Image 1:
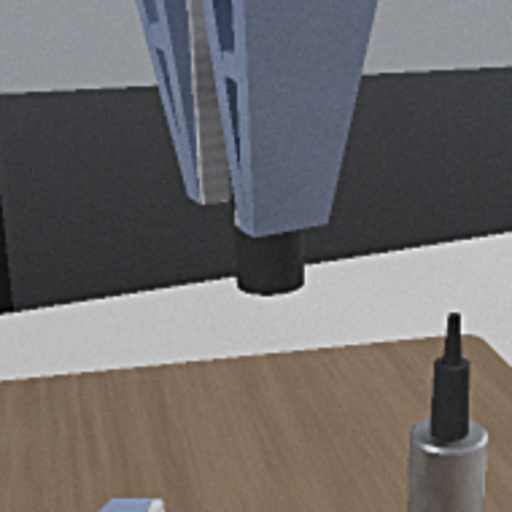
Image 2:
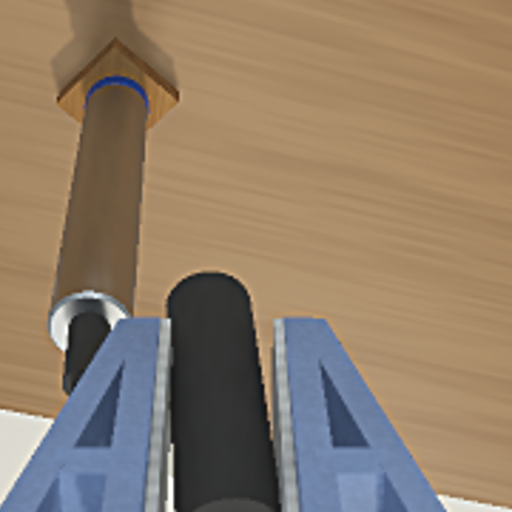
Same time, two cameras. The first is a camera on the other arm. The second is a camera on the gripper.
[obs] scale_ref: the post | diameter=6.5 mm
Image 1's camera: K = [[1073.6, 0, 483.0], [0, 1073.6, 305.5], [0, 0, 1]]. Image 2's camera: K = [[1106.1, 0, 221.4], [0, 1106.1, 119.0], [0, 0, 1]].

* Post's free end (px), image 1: (454, 314)
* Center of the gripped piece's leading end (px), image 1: (270, 285)
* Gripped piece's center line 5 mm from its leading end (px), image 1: (269, 255)
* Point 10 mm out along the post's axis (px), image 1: (457, 255)
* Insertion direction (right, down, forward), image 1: [-0.05, 0.93, 0.36]
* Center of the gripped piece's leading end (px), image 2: (208, 305)
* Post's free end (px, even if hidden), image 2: (77, 428)
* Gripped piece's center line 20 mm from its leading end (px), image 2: (219, 418)
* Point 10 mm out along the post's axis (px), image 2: (70, 484)
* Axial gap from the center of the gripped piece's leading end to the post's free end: 3 mm
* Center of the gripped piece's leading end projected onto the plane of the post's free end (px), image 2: (207, 288)
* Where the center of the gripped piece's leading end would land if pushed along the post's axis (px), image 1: (271, 305)

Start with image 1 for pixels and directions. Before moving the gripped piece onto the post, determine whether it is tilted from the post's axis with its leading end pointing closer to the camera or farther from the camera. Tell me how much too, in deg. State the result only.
1.7° closer

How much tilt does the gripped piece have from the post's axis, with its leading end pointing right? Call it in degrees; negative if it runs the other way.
+2.1
